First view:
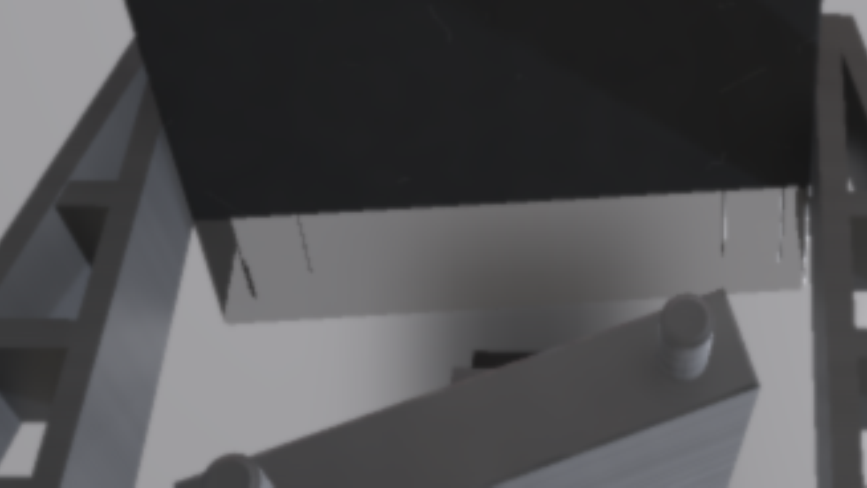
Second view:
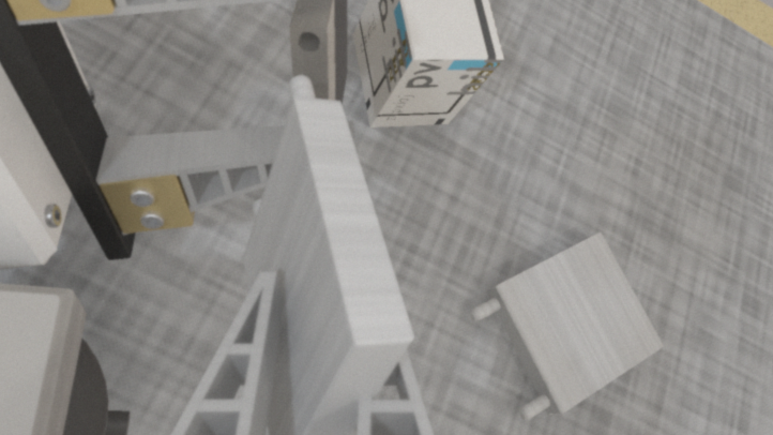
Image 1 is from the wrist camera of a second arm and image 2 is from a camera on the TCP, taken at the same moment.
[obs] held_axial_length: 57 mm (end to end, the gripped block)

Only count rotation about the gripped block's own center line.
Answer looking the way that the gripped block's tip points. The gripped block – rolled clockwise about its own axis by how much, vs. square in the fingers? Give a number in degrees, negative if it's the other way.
20.2
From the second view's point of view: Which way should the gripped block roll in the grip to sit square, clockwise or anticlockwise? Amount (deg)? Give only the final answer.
anticlockwise, 20.2°
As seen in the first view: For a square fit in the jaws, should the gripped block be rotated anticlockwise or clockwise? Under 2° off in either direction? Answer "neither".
clockwise
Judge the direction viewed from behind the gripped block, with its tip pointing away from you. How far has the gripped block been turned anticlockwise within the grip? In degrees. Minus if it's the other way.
-20.2
